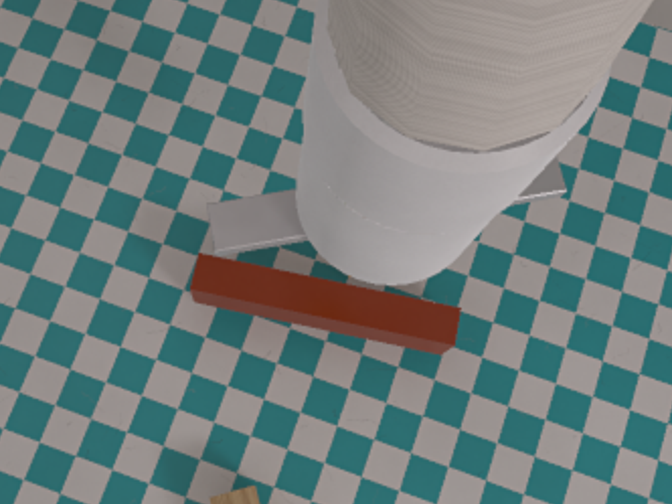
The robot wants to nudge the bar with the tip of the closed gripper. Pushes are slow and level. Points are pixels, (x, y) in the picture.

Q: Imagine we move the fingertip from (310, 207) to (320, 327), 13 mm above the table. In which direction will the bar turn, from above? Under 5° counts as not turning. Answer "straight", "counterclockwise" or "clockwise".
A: counterclockwise
